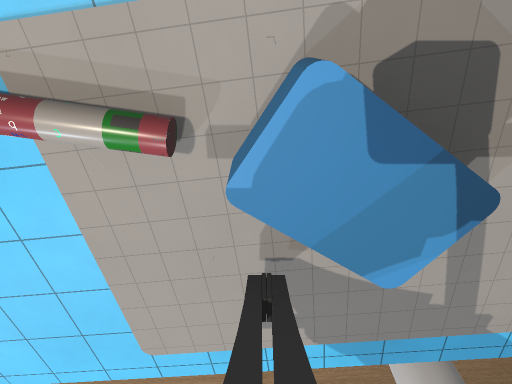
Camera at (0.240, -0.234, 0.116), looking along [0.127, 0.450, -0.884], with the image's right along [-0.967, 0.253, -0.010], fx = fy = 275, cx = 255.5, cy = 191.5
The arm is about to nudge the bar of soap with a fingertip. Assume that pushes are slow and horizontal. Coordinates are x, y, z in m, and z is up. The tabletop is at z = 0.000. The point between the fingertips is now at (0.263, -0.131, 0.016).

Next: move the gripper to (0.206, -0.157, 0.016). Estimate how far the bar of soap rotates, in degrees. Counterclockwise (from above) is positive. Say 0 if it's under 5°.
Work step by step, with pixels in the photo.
The push goes from (266, 284) to (379, 218).
In the photo, it goes mostly right.
The center of mass is at (352, 182).
The push's line passes below the center of mass.
Pushing right, below the center of mass, turns it counterclockwise.
Answer: 33

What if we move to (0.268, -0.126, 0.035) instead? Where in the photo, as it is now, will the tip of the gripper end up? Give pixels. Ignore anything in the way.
(258, 327)

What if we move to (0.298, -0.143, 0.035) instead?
(181, 312)

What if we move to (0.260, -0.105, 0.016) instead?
(282, 315)
